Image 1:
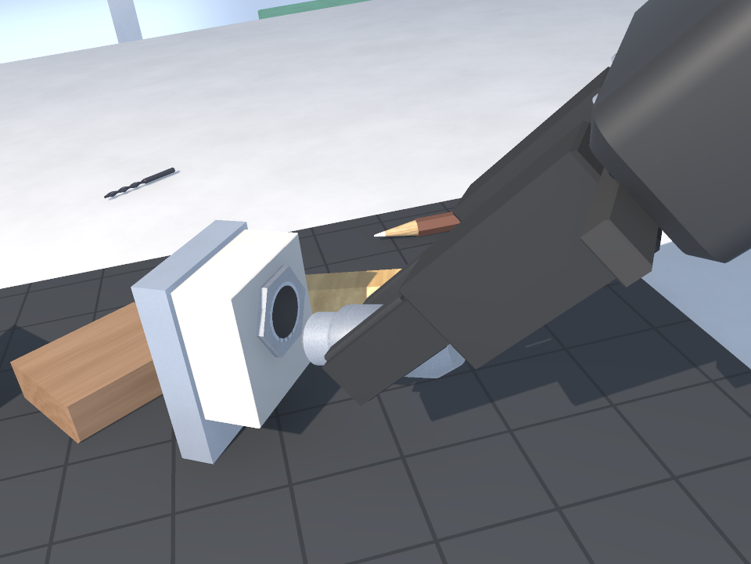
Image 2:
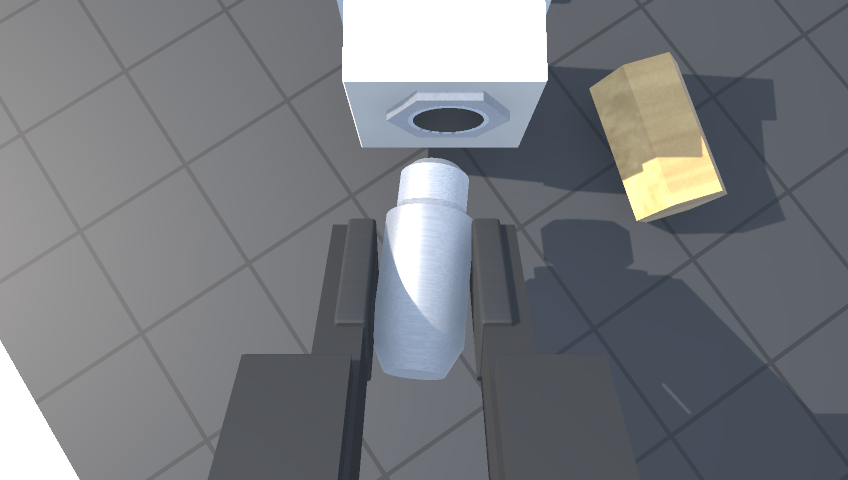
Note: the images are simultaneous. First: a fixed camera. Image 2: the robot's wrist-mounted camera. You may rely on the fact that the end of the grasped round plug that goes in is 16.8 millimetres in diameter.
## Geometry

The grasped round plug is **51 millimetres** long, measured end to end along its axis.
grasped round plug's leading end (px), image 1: (312, 338)
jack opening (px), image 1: (285, 311)
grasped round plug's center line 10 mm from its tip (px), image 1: (338, 338)
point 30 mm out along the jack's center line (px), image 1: (372, 321)
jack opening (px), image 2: (448, 120)
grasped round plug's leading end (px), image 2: (435, 168)
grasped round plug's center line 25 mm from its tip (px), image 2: (425, 264)
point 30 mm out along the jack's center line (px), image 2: (449, 243)
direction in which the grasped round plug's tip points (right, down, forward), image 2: [0.10, -0.94, 0.34]
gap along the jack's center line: 0.99 cm
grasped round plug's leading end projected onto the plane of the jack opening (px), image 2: (435, 130)
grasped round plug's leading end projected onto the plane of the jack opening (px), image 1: (284, 335)
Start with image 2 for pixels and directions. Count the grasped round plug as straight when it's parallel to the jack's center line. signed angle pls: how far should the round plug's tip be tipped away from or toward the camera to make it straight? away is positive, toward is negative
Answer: -9.9°
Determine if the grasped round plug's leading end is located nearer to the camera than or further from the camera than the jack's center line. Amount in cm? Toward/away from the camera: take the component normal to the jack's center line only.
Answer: 0.69 cm further
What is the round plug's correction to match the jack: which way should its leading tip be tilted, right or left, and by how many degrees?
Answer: Left, 5.6 degrees
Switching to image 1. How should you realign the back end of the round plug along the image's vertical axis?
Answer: Tilt it down
